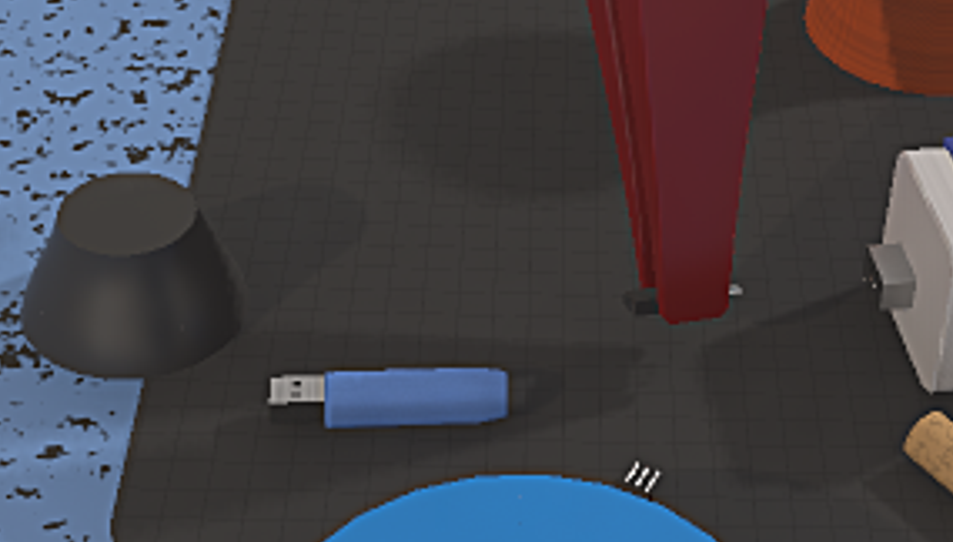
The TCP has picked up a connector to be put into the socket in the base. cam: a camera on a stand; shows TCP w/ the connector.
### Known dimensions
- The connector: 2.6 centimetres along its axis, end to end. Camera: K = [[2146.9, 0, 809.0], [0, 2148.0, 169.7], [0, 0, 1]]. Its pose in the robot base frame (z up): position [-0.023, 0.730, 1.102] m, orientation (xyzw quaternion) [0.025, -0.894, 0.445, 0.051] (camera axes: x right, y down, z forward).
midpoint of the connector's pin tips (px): [737, 288]
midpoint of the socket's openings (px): [872, 278]
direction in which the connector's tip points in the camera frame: [0.93, -0.12, 0.34]
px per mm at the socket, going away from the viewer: 1.2
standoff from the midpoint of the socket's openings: 33.0 mm
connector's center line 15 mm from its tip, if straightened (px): [674, 293]
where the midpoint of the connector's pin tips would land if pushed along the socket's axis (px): [872, 277]
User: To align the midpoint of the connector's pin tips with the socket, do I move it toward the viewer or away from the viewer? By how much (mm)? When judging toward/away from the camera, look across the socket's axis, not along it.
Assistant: Unclear from this view: probably between 3.0 mm toward and 9.0 mm away. A closer look or another angle would help.
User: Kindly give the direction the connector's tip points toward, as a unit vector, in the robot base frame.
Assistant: [-0.94, -0.34, -0.01]
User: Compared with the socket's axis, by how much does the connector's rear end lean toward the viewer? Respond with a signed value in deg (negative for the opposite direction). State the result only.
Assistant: 4
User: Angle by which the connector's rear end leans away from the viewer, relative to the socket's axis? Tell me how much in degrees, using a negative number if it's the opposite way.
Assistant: -4
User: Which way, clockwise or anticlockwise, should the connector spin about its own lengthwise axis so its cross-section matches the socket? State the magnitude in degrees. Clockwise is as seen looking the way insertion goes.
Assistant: Hard to tell from this view: probably between 48 degrees clockwise and 11 degrees anticlockwise. I'd look again from closer, or from another side.
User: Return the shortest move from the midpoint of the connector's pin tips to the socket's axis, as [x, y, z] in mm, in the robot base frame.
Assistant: [0.0, 0.0, -0.1]
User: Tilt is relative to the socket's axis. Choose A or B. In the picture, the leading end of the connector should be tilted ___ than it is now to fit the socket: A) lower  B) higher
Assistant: A
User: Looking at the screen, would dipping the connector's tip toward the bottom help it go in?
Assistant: Yes
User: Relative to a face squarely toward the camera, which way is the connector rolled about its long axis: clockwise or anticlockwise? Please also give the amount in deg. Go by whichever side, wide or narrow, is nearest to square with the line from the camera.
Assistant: Can't tell exactly from this view: somewhere between 50 degrees clockwise and 9 degrees anticlockwise. I'd look again from closer, or from another side.
